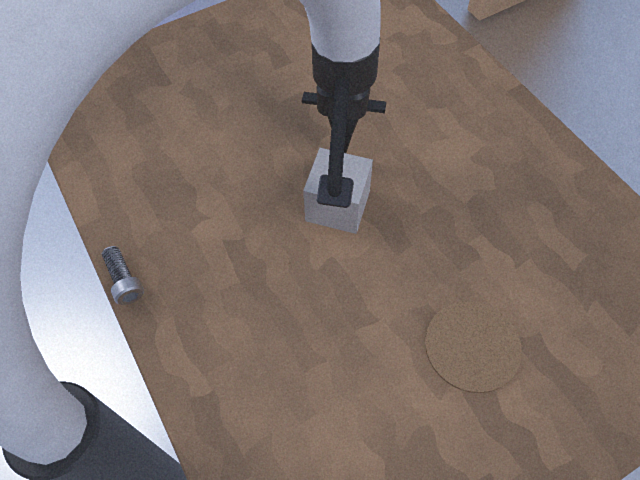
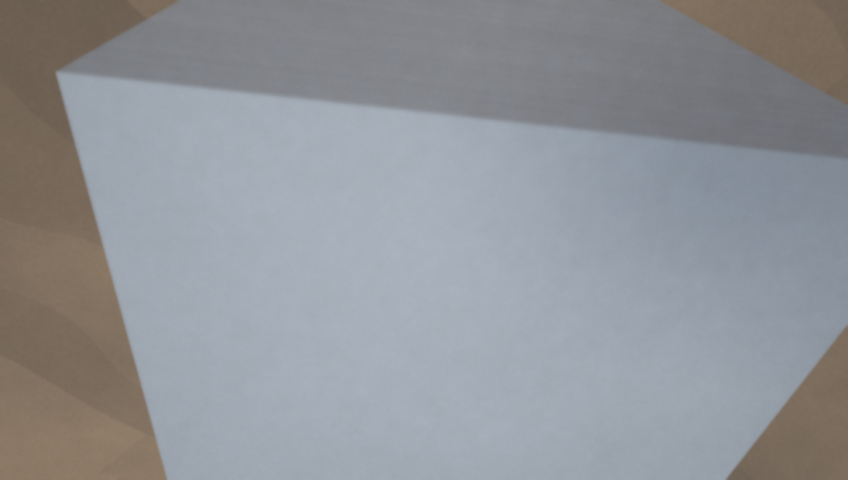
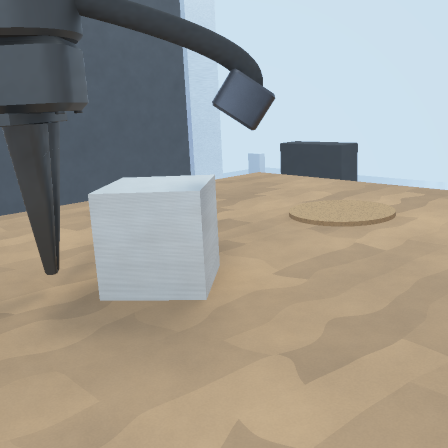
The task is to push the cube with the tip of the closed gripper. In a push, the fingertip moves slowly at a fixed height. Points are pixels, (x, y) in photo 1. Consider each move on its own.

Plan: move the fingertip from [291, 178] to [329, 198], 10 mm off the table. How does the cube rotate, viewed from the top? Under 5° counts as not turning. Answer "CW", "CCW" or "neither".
neither

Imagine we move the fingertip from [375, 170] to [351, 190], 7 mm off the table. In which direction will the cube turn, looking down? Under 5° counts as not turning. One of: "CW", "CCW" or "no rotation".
no rotation

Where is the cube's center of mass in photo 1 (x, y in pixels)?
[338, 191]
